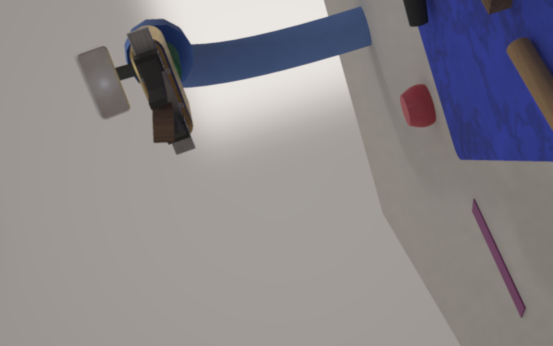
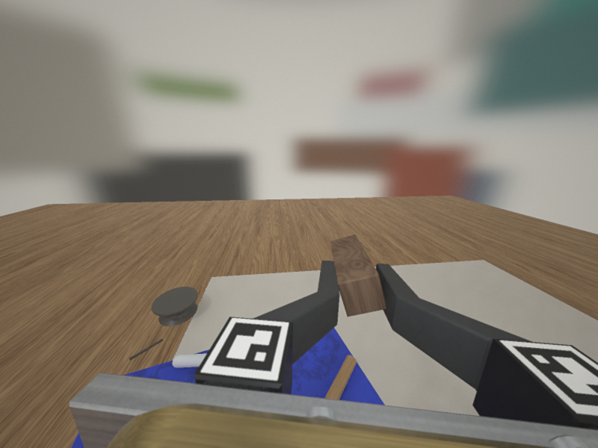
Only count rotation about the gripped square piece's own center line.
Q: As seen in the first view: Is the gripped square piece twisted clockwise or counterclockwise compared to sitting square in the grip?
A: clockwise
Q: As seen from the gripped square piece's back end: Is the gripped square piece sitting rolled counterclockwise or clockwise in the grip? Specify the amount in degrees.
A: counterclockwise, 19°
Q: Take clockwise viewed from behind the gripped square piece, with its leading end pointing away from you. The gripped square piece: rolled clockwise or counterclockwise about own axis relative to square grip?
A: counterclockwise
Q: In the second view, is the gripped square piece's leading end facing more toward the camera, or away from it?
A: away
